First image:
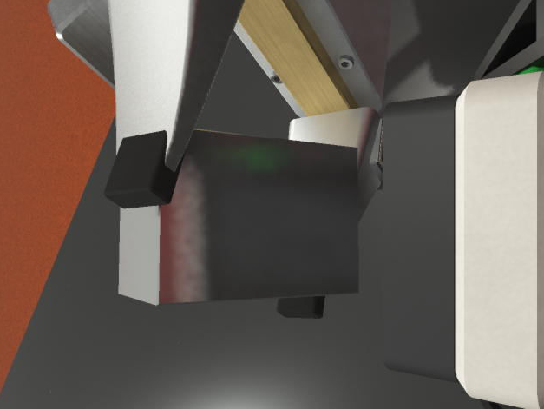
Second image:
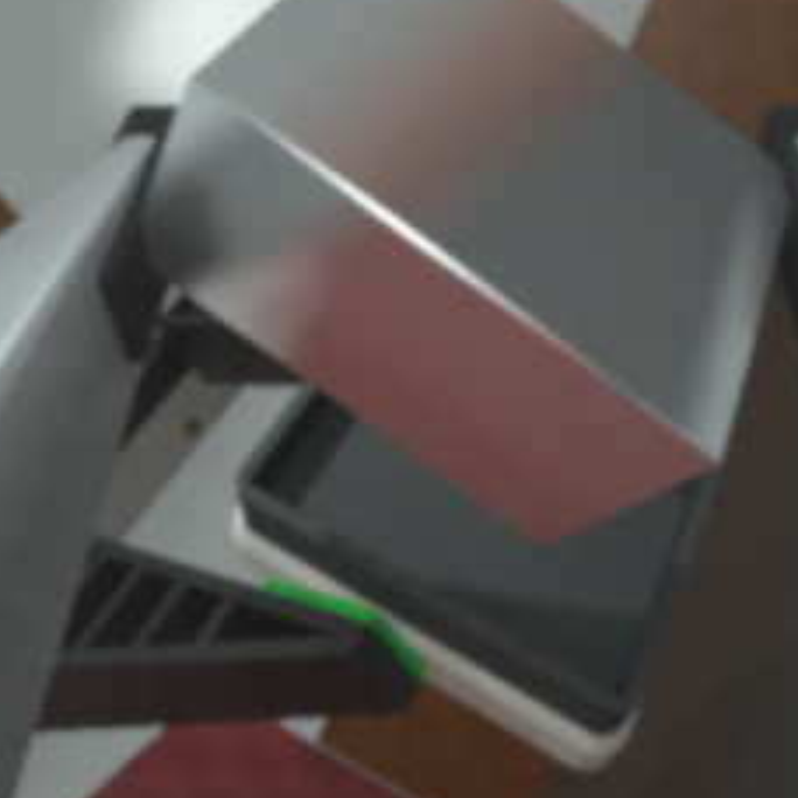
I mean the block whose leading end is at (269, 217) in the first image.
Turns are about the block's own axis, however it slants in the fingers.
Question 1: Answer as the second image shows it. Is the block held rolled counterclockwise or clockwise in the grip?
clockwise

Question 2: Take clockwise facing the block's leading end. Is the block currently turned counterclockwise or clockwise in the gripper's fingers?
counterclockwise
